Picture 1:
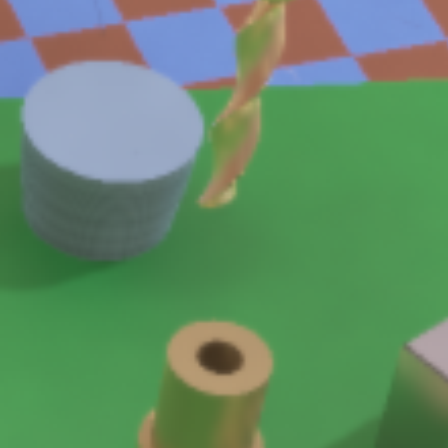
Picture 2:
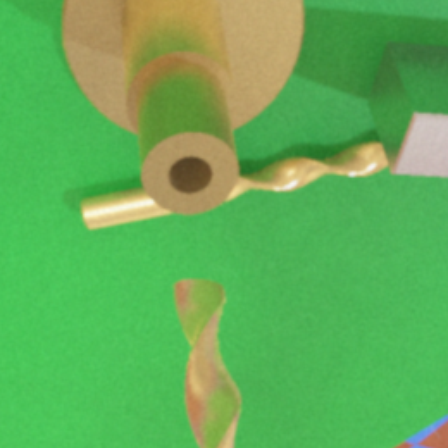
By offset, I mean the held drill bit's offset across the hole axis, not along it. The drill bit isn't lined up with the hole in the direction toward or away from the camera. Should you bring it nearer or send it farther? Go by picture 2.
Farther
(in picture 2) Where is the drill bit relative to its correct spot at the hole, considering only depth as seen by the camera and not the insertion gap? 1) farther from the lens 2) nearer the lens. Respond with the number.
2
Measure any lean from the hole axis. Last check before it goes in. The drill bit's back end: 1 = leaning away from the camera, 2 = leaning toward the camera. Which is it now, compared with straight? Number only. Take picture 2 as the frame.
1
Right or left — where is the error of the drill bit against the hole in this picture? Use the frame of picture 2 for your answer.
Left
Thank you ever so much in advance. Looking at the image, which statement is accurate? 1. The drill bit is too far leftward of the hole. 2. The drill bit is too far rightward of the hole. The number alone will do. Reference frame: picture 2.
1
